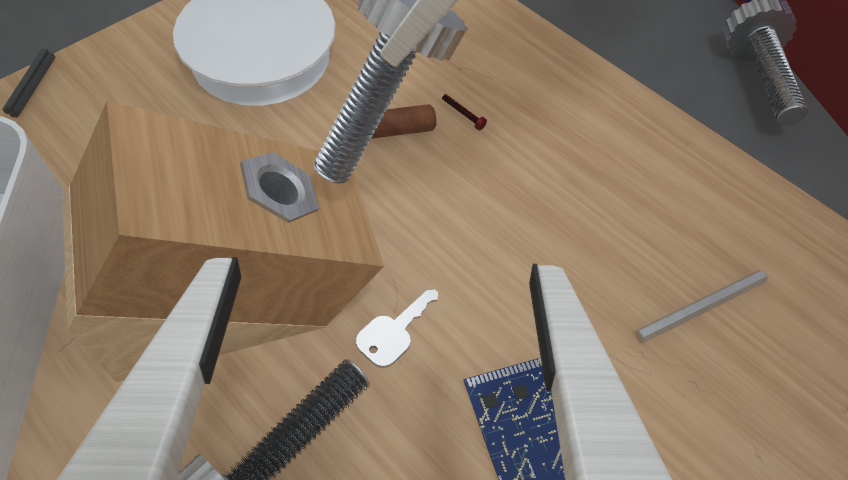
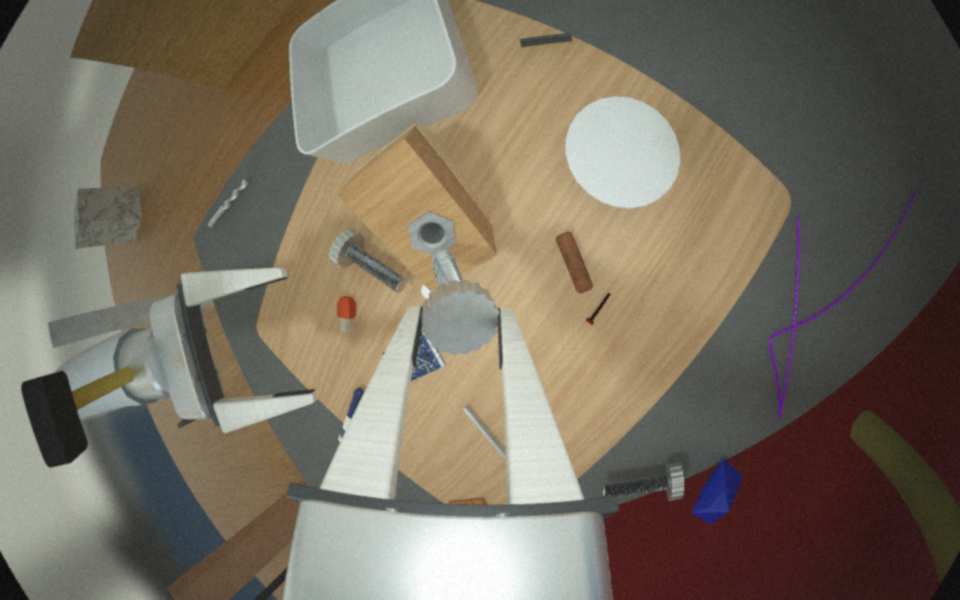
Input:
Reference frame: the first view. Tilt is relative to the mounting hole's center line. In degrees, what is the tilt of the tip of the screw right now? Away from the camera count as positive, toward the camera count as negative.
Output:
-9.3°
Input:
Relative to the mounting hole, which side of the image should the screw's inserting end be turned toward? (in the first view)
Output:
Left
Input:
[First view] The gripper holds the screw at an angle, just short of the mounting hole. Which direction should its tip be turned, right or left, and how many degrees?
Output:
Left, 8.5 degrees
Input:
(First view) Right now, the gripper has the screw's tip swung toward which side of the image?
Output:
Right
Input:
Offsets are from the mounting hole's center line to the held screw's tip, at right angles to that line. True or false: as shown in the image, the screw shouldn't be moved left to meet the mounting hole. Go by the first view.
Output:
False
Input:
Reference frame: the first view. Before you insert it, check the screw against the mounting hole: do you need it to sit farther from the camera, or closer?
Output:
Closer
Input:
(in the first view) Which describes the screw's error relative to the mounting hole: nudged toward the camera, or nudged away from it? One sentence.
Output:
It's nudged away from the camera.
